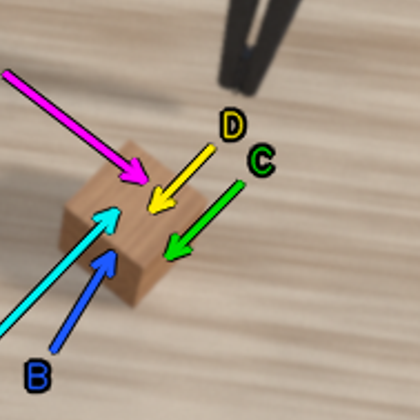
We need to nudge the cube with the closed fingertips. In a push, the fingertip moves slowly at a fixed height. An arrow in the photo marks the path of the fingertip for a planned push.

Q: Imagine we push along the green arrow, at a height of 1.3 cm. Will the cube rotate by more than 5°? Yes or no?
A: Yes
